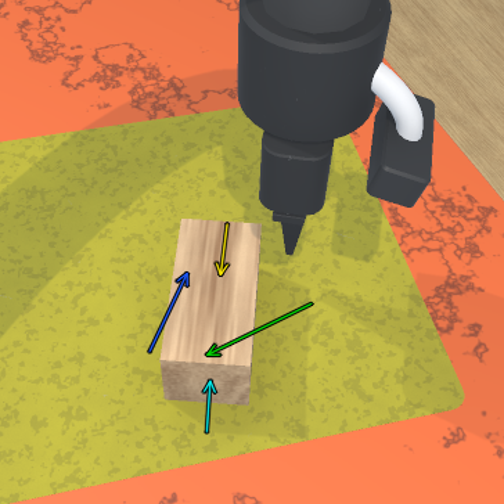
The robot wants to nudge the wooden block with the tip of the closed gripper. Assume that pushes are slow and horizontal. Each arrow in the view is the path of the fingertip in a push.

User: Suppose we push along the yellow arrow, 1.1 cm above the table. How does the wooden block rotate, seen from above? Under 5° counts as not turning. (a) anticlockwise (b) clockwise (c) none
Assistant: c
